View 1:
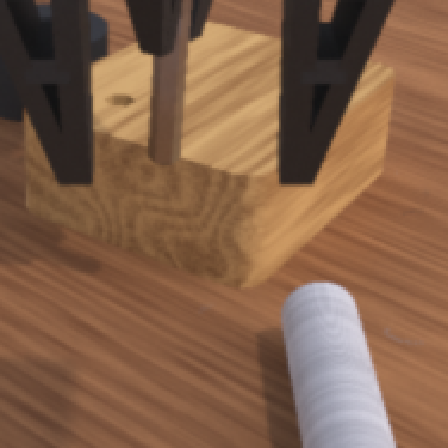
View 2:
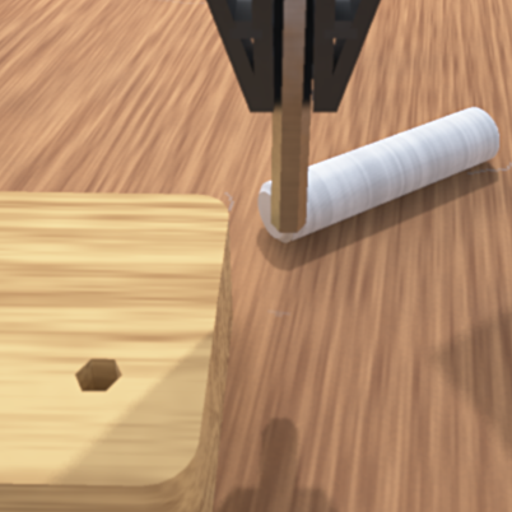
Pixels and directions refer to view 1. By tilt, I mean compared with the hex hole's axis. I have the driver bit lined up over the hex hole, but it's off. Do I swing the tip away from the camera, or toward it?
Toward the camera.

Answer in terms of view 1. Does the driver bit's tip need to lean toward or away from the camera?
It needs to lean toward the camera.

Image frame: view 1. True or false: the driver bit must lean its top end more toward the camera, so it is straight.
False

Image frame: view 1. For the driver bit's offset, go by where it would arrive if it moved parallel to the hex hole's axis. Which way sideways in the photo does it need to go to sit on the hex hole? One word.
left

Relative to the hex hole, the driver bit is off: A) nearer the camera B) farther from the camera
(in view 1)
A

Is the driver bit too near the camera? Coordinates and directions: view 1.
Yes
